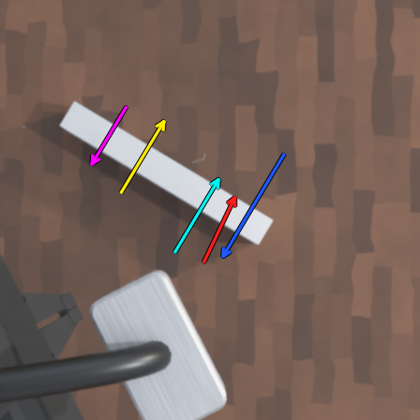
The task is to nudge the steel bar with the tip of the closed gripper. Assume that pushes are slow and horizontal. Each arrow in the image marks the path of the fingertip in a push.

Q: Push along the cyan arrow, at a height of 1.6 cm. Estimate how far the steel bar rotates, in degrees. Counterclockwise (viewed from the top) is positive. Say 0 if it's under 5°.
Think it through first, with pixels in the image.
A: The push goes from [175, 252] to [218, 179].
In the image, it goes mostly up.
The center of mass is at [166, 174].
The push's line passes right of the center of mass.
Pushing up, right of the center of mass, turns it counterclockwise.
Answer: 22
